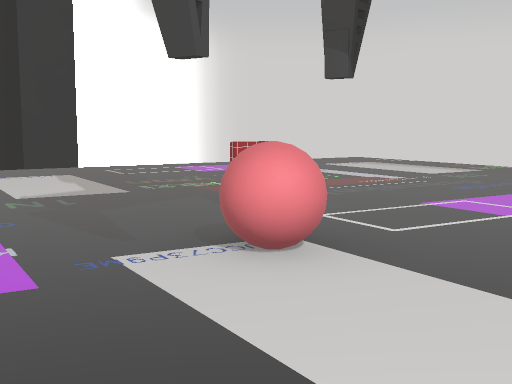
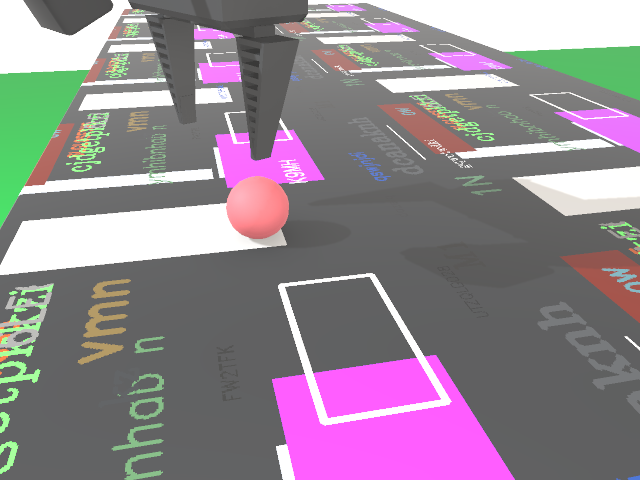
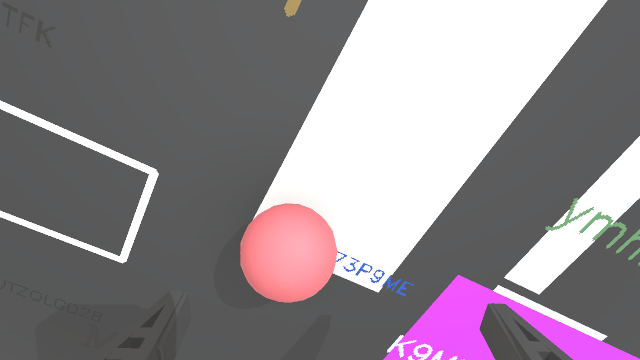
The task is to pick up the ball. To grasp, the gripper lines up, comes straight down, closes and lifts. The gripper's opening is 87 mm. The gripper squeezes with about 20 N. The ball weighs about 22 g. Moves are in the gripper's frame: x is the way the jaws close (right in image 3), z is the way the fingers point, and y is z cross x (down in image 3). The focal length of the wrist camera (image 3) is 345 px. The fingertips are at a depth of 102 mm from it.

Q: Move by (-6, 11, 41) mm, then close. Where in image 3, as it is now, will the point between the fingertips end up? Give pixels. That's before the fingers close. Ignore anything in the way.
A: (315, 255)

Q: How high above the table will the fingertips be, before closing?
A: 25 mm

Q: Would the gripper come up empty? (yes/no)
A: no

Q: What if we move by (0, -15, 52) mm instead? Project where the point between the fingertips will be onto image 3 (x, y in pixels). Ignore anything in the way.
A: (334, 186)

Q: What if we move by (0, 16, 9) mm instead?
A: (333, 325)

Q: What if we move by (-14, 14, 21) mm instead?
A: (293, 293)

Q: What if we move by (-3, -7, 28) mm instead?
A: (328, 235)

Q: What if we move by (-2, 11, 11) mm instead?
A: (327, 309)

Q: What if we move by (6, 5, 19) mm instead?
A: (352, 281)

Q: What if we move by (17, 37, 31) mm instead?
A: (367, 321)
